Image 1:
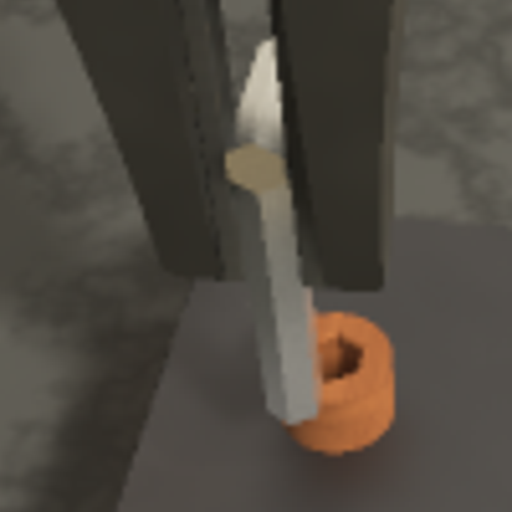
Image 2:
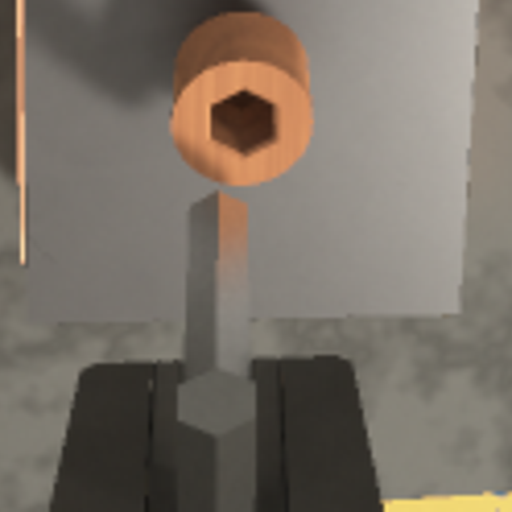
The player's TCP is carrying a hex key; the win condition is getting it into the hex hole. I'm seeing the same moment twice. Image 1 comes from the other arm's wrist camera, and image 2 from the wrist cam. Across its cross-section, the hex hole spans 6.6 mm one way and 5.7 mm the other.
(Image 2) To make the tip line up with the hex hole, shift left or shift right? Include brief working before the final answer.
Tip at (218, 217), hex hole at (242, 123)
Gap along the axis ≈ 1.6 mm
Pushed straight in, it lands at (218, 205)
Its miss has a component of 24.7 px left
Scale that way ≈ 11.29 px/mm
Offset = 24.7 / 11.29 = 2.2 mm
=> right
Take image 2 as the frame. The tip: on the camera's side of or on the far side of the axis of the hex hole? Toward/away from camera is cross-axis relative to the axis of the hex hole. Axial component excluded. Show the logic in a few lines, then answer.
Image 2: tip at (218, 217), hex hole at (242, 123)
Image 1: tip at (295, 404), hex hole at (331, 356)
Let g be the gap along the axis, d the offset away from image 2's camera, and s the offset to the right in image 2
s ≈ -2.2 mm
In image 2 it looks 7.6 mm out along the axis: 0.56 g + 0.83 d + 0.01 s = 7.6
In image 1 it looks -4.4 mm out along the axis: 0.67 g - 0.72 d - 0.18 s = -4.4
Solving: g = 1.6 mm, d = 8.1 mm
=> far side
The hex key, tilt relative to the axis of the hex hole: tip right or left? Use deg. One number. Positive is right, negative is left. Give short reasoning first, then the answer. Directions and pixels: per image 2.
Tip at (218, 217)
20 mm back along its center line: (216, 389)
If it were straight, that would be at (216, 389)
The difference has a component of 0.0 px right
At about 13.16 px/mm, that's 0.0 / 13.16 = 0.0 mm
Its rear end leans asin(0.0 / 20) = 0° that way
=> 0
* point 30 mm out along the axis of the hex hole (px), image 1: (309, 137)
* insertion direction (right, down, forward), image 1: [0.06, 0.69, 0.72]
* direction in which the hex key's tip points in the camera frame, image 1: [0.06, 0.69, 0.72]
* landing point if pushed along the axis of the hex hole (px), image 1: (297, 415)
